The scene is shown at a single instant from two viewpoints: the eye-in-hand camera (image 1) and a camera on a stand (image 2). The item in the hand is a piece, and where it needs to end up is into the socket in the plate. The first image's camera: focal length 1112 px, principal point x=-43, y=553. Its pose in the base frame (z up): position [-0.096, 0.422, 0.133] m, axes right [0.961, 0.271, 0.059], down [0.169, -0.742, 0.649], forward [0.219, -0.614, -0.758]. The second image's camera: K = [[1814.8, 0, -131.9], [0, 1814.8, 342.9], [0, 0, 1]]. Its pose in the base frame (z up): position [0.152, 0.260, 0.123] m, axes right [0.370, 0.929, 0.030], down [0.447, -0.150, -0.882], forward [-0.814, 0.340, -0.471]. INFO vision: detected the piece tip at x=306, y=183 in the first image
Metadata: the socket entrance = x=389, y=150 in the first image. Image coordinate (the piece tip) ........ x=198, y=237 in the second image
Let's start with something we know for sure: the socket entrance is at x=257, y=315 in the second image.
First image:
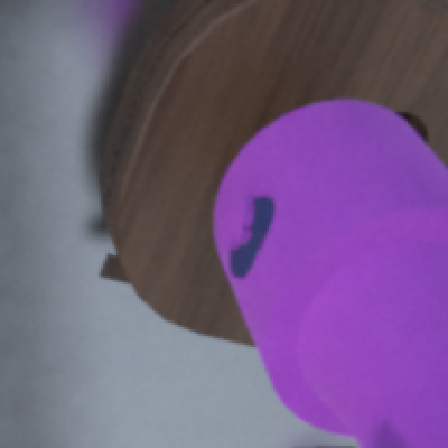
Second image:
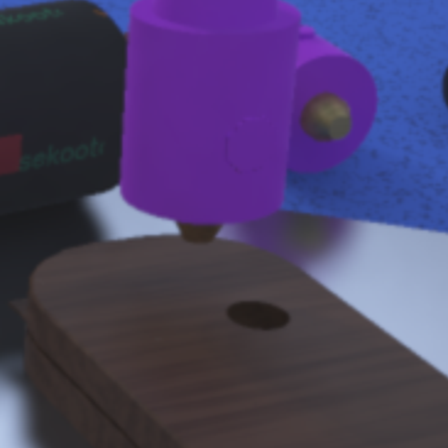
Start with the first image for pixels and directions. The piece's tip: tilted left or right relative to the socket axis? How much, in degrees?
Right, 3°

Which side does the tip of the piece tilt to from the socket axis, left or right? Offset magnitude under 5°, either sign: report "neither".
neither

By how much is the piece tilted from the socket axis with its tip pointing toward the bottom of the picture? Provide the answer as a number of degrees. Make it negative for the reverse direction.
0

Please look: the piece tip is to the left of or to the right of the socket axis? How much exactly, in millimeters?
Left, 12 mm

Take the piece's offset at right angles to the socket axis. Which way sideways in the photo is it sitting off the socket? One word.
left

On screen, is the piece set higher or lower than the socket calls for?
lower

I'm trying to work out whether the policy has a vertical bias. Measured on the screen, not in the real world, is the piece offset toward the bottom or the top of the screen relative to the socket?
Bottom
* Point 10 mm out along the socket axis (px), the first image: x=423, y=186
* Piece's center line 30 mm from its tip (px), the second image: x=214, y=24
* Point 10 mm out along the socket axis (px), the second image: x=267, y=248
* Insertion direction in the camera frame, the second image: [-0.03, 0.88, 0.47]
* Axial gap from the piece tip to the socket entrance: 7 mm
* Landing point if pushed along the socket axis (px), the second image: x=192, y=284
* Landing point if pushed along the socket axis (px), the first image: x=287, y=158
